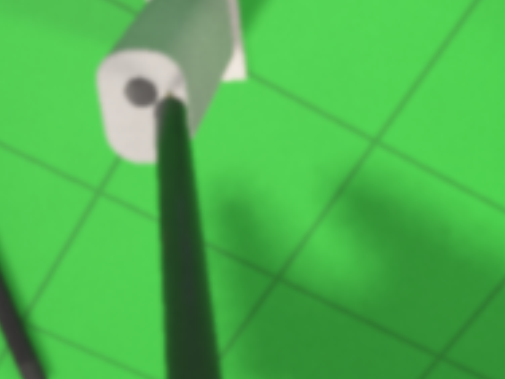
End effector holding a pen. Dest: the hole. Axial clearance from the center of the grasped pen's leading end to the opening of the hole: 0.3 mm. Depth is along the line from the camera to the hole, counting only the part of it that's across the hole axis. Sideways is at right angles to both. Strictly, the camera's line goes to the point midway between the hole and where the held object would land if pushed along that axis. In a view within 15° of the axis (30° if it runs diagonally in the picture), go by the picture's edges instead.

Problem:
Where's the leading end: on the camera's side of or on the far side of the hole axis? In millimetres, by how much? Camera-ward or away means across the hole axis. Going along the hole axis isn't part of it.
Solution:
4 mm to the camera's side
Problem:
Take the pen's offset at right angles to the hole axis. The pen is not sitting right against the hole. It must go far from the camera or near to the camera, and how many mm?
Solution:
Far from the camera, by 4 mm.
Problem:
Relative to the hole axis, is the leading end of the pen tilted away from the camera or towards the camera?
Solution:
Away
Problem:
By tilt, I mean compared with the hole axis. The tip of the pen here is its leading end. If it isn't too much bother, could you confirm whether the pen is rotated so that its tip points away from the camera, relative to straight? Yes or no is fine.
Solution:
Yes
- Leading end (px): (168, 91)
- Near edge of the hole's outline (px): (148, 79)
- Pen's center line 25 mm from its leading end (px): (172, 128)
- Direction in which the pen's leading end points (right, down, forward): [-0.27, -0.30, 0.91]
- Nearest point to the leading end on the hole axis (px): (140, 93)
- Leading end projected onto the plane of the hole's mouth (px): (169, 91)
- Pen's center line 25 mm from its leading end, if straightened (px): (139, 142)
